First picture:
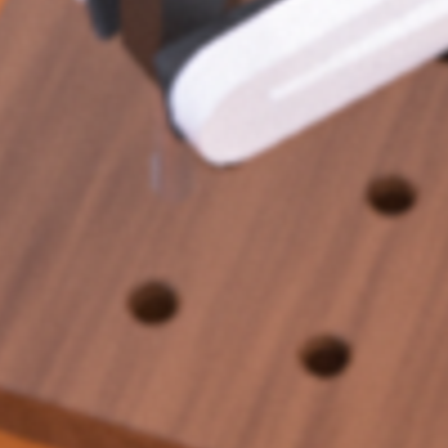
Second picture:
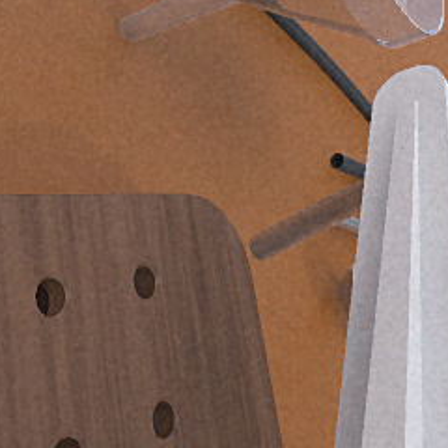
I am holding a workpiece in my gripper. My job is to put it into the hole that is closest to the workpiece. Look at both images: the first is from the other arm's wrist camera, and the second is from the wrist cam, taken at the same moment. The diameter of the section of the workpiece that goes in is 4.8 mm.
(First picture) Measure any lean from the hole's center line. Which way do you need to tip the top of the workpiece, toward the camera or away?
away
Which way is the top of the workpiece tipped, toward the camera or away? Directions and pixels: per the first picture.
toward
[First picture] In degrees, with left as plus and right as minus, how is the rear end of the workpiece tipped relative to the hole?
-5.0°
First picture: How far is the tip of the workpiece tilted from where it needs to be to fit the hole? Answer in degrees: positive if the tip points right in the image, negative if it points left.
-5.0°
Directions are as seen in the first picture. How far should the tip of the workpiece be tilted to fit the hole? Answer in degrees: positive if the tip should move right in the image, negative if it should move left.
+5.0°
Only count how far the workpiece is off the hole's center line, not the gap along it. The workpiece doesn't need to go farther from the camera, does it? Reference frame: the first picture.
Yes, it does.
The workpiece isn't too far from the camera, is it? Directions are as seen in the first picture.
No, it isn't.
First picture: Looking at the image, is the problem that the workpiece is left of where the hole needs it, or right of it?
It's right of it.
